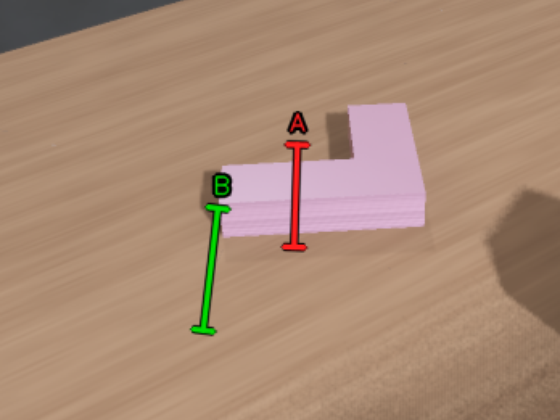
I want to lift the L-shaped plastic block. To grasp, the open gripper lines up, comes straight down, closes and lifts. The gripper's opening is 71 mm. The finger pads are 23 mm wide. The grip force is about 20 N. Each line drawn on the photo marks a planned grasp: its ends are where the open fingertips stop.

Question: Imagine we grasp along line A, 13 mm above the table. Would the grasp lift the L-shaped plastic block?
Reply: Yes
